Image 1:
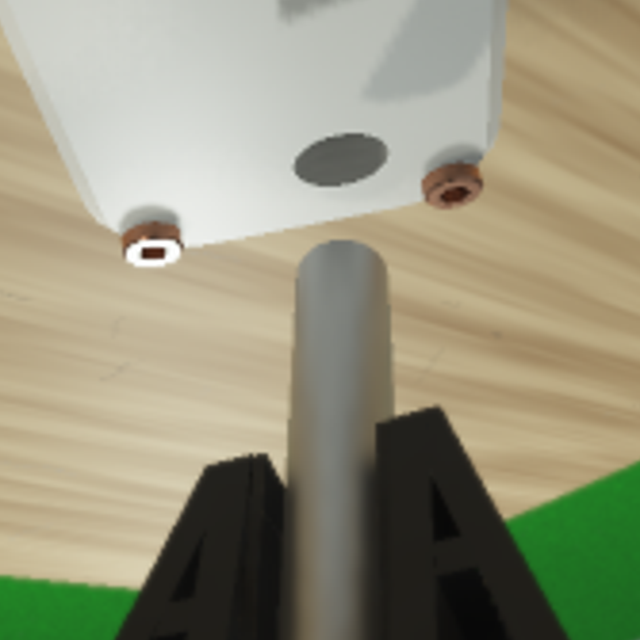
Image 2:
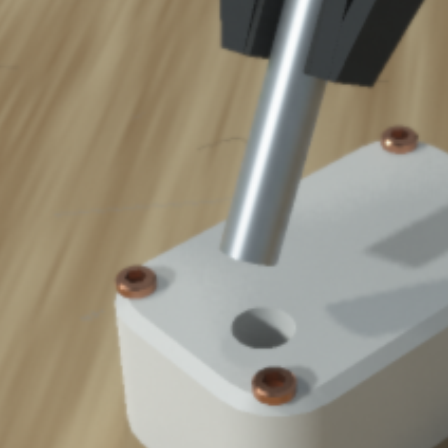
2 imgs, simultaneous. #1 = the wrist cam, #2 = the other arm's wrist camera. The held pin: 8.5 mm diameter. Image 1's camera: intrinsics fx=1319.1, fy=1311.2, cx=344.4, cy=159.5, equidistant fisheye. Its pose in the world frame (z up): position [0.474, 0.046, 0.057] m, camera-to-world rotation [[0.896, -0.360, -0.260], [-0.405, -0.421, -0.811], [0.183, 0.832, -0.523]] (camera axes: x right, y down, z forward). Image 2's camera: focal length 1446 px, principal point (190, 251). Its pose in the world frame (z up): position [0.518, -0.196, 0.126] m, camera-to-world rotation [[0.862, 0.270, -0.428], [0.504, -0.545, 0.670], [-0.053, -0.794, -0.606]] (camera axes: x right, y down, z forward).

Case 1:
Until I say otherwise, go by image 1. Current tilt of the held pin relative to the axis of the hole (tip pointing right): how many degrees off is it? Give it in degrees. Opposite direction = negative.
+6
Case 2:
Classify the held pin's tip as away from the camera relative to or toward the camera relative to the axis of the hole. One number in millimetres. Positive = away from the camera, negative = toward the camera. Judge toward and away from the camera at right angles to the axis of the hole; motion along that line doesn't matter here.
+0.5
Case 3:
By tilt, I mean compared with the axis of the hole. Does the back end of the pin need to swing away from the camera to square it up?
Yes
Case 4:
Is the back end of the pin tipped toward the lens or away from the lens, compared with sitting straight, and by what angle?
Toward the lens, 29°
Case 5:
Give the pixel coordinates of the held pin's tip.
(342, 277)
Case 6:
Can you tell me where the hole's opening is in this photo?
(341, 160)
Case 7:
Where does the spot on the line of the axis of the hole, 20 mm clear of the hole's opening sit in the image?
(381, 346)
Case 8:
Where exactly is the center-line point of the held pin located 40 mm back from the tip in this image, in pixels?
(341, 607)
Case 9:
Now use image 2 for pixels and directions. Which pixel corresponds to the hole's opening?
(263, 327)
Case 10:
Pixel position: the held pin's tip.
(248, 255)
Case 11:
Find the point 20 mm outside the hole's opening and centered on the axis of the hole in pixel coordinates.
(260, 215)
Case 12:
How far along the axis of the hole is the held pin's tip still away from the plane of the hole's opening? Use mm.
12.2 mm
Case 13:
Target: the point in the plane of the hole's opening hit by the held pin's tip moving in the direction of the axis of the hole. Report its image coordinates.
(250, 322)
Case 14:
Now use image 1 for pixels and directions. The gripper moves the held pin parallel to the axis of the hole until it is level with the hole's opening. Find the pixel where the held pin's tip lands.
(319, 168)
